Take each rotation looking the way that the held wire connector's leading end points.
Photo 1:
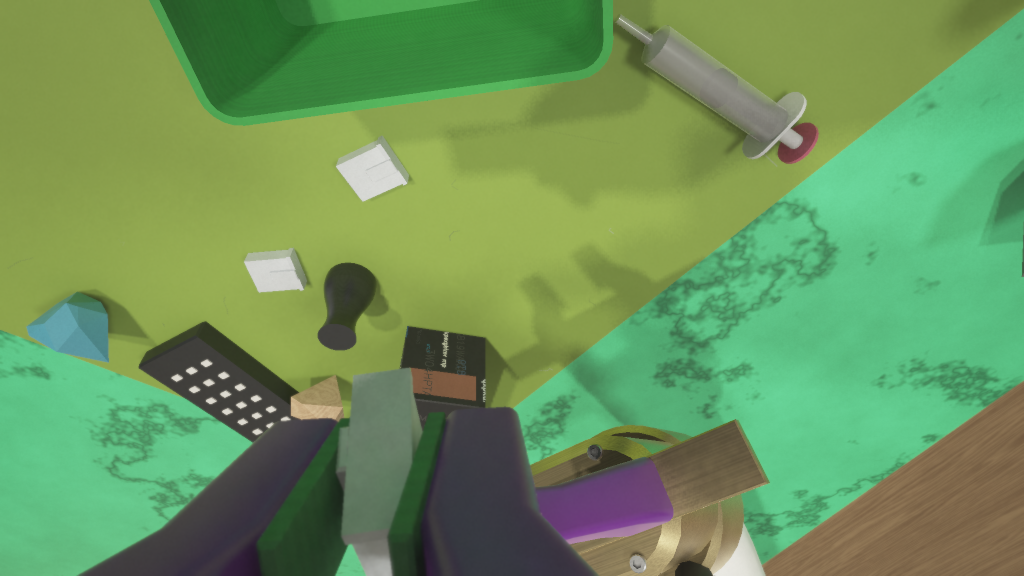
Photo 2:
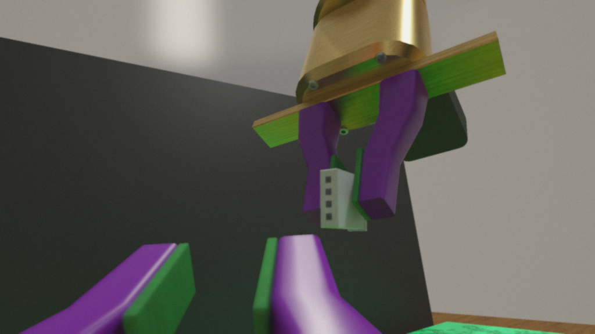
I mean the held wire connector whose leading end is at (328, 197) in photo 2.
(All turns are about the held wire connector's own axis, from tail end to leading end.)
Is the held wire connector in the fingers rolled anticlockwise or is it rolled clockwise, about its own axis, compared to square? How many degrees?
6° anticlockwise
